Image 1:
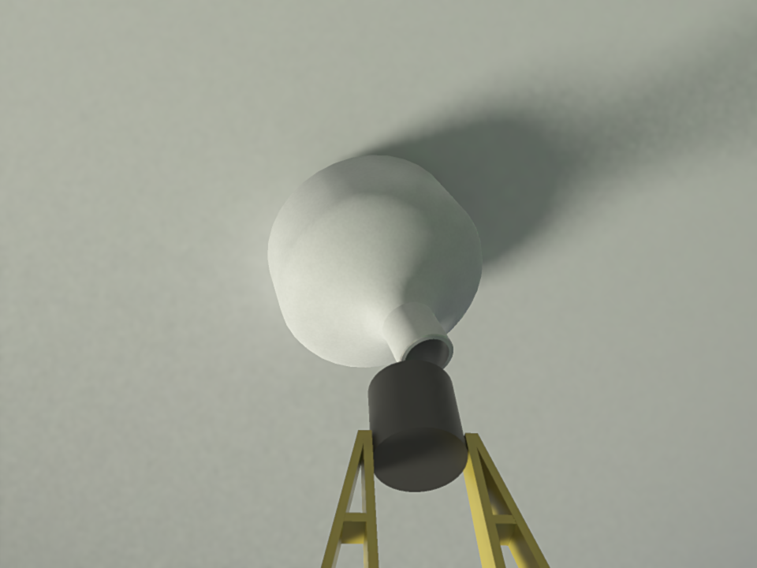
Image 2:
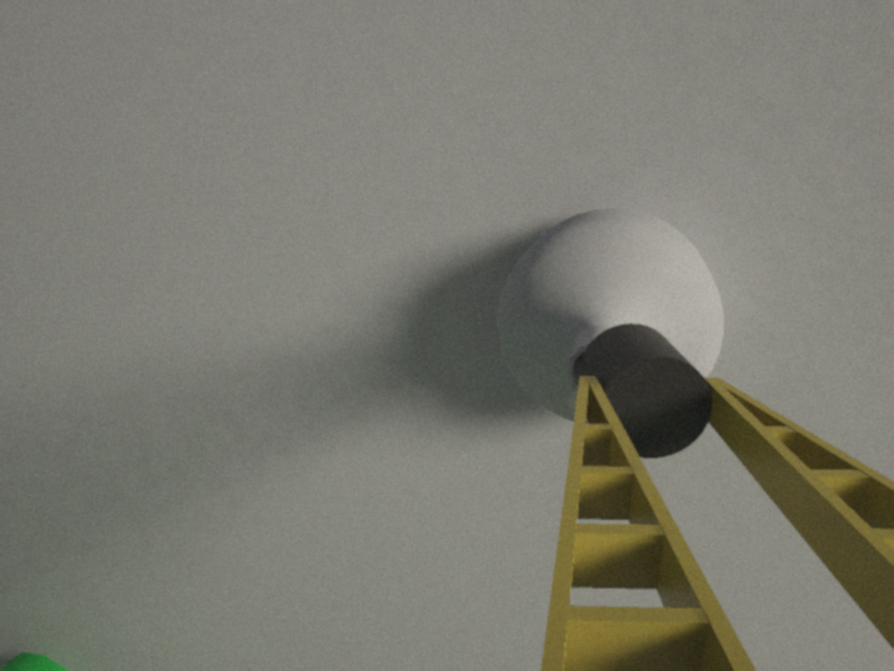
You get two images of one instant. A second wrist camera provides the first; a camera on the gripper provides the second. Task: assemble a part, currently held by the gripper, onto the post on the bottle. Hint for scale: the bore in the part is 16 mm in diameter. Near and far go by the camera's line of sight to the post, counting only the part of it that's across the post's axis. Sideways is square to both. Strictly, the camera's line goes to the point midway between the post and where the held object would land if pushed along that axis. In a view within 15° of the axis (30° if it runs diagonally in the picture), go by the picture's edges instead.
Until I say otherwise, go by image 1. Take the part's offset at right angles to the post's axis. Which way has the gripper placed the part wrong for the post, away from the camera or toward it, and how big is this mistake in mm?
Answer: Away from the camera, 1 mm.

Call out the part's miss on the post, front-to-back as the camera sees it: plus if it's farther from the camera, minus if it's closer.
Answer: +1 mm

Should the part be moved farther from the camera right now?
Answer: No

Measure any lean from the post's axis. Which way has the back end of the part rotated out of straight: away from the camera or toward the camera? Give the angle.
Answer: Toward the camera, 6°

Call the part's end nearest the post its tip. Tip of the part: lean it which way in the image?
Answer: Left

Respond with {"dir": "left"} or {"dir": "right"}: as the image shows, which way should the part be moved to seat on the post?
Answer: {"dir": "right"}
